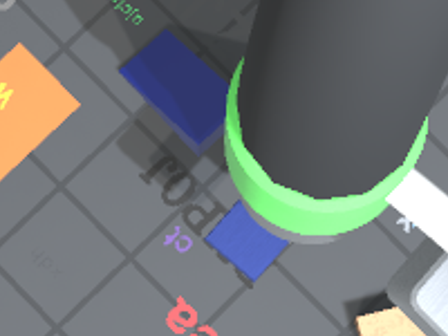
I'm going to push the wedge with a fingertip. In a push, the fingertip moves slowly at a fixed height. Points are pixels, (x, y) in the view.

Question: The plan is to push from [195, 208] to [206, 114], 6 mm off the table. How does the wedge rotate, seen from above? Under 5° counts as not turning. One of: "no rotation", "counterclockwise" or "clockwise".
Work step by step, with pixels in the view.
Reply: In the view, it goes mostly up.
The center of mass is at [192, 99].
The push's line passes right of the center of mass.
Pushing up, right of the center of mass, turns it counterclockwise.
Answer: counterclockwise
